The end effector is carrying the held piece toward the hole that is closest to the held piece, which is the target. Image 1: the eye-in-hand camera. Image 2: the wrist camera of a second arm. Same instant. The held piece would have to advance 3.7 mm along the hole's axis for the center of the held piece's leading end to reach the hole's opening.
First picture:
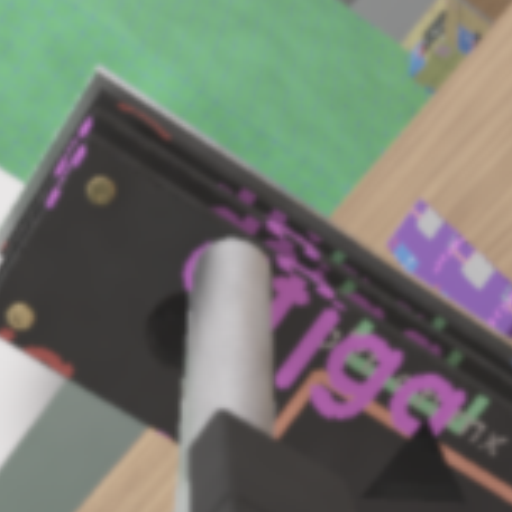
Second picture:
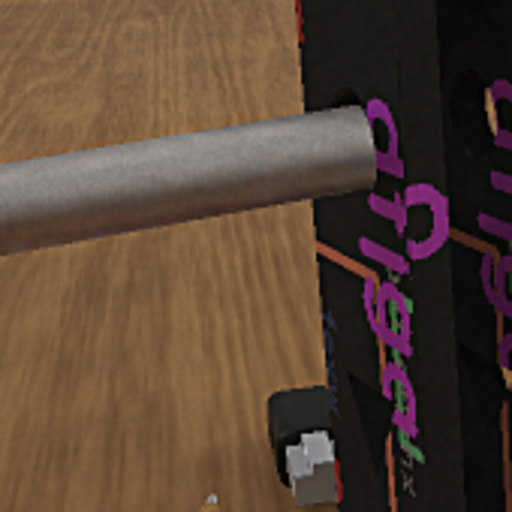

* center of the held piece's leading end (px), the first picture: (231,275)
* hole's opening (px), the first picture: (191,332)
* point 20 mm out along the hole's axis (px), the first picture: (194,379)
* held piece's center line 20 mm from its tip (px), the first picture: (229,340)
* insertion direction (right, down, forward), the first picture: [-0.01, -0.44, 0.90]
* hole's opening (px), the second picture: (351,135)
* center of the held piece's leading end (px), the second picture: (363,146)
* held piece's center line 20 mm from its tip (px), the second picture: (223,171)
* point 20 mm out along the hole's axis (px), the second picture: (224,156)
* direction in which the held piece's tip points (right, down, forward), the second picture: [0.94, -0.18, 0.29]
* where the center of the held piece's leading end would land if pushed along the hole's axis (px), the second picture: (387,142)
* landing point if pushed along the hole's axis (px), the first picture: (230,268)

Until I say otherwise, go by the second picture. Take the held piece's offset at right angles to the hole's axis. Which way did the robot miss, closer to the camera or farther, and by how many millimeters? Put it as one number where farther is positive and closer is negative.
-12.0 mm

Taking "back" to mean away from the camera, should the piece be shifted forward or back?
back

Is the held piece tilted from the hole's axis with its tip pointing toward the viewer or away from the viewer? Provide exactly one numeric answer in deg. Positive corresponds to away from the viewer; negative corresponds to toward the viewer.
-10

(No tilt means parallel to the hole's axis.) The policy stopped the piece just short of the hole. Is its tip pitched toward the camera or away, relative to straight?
Its tip is pitched toward the camera.

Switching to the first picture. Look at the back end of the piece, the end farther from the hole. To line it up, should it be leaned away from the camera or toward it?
Toward it
